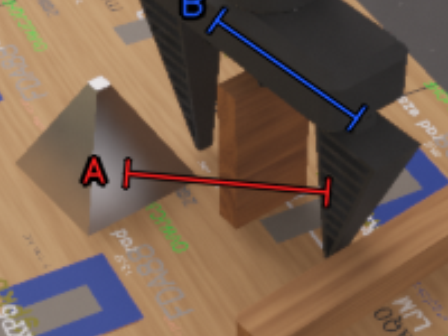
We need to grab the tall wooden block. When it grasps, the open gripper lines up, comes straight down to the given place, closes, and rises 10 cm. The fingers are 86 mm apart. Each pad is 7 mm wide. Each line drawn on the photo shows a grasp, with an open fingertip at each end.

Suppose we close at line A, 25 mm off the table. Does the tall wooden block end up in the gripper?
No.
